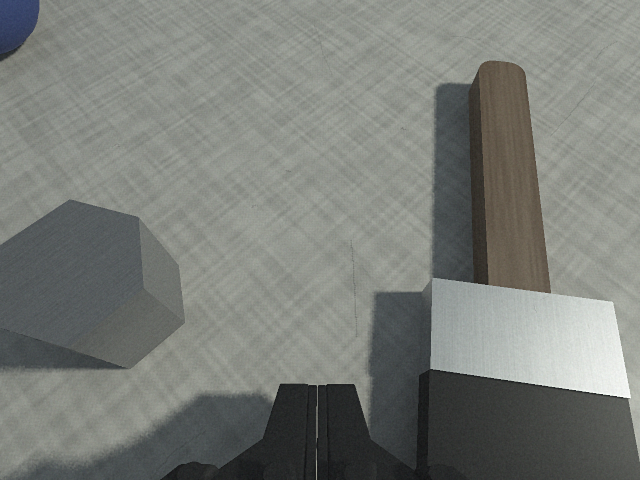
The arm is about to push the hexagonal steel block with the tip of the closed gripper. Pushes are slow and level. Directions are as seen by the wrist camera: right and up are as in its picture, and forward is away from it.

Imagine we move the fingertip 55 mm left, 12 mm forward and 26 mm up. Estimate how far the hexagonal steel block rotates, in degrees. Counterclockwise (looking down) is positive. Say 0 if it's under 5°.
0

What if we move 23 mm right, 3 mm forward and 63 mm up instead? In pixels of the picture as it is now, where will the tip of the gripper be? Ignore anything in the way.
(404, 166)
